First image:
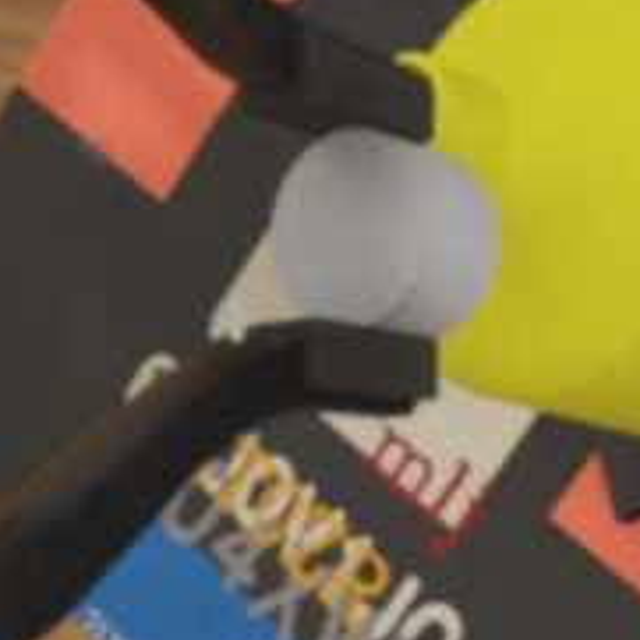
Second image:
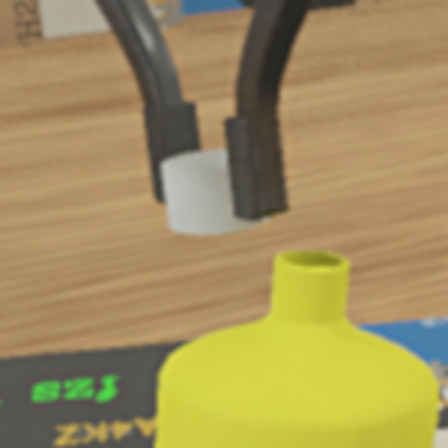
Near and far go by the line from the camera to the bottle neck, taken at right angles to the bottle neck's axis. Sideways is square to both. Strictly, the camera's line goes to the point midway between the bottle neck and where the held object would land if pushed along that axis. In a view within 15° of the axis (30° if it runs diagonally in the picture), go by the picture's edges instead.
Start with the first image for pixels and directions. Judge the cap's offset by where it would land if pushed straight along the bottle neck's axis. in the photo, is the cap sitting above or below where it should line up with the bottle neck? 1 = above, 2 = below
2
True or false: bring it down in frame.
False
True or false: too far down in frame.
True
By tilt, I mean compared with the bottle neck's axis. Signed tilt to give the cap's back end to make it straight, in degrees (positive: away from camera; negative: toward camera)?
+10°
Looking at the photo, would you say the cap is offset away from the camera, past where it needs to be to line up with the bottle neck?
No
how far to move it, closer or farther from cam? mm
farther, 16 mm
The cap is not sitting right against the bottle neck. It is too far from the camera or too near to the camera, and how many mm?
Too near to the camera, by 16 mm.
